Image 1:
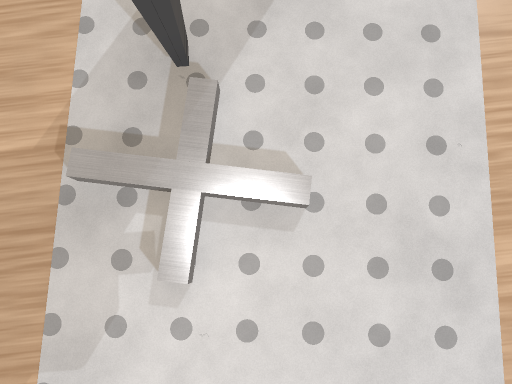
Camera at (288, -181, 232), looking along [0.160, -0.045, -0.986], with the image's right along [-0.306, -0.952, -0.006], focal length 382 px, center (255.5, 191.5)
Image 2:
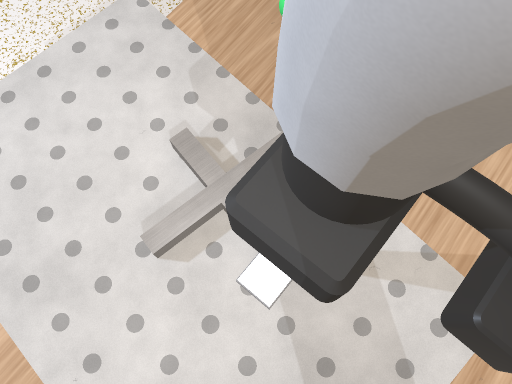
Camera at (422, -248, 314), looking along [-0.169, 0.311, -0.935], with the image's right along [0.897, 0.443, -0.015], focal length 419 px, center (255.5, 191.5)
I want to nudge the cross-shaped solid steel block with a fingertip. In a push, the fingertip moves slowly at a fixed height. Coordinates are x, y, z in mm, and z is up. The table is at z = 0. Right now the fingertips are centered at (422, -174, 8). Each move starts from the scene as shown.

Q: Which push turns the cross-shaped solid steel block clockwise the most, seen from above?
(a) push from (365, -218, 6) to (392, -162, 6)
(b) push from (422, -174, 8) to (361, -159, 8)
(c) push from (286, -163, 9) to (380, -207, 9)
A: (b)
